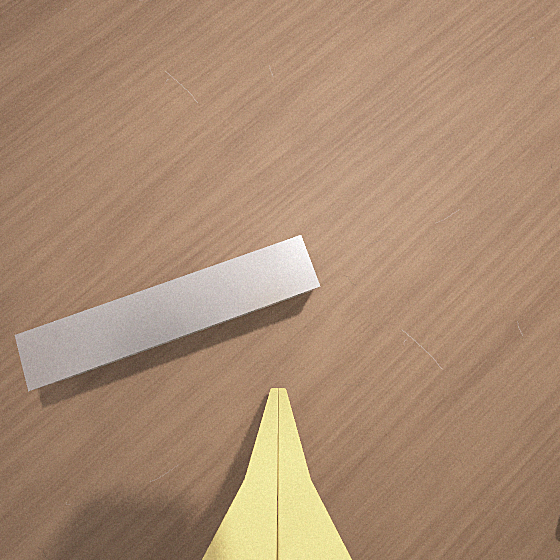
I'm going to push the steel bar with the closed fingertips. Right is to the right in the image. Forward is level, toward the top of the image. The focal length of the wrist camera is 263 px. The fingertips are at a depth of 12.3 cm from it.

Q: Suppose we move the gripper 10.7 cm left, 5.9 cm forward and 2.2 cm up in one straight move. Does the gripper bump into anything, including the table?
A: Yes.

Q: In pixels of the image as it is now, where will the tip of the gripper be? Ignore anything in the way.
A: (18, 258)

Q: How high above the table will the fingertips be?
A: 2.9 cm

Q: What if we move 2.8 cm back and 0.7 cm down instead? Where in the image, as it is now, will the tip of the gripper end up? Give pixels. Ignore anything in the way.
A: (278, 449)
